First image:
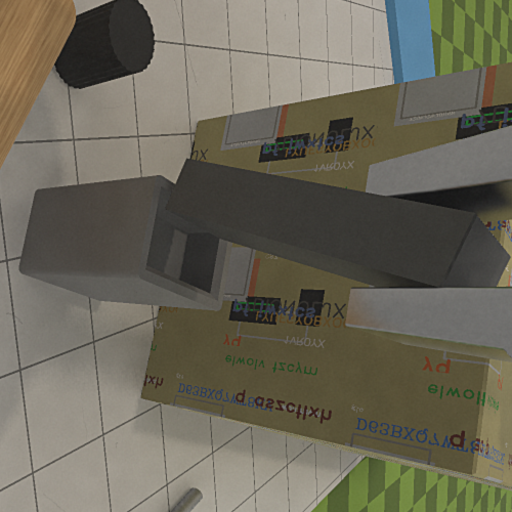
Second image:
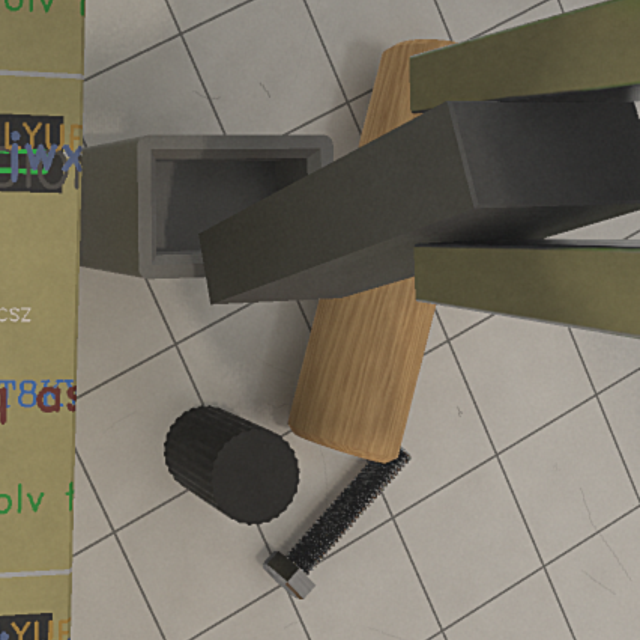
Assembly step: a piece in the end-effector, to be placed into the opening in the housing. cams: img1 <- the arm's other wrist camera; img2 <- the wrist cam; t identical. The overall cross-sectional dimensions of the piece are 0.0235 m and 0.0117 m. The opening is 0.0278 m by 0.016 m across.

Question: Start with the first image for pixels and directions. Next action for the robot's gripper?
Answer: Swing the piece's back end 15° up in the image and 6° farther from the camera, pivoting on its leading end. Shift the piece 10.6 mm down in the image. Then guide it straight in.
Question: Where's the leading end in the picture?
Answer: (204, 200)
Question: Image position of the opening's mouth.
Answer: (191, 247)
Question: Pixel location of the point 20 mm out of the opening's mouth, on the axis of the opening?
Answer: (274, 246)
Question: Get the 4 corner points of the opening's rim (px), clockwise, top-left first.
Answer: (163, 195), (226, 232), (215, 293), (150, 264)
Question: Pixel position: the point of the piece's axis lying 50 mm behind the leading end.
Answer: (447, 262)
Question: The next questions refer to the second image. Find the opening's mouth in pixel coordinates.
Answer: (237, 205)
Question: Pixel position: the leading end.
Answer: (269, 266)
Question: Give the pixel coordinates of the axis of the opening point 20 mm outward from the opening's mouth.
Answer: (311, 205)
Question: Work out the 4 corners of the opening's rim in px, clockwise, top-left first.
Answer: (159, 158), (312, 157), (313, 251), (160, 255)
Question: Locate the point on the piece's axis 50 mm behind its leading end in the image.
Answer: (523, 165)
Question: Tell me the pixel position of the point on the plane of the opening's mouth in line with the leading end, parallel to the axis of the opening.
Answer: (257, 265)
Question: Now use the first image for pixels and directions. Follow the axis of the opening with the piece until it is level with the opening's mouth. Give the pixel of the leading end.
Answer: (190, 201)
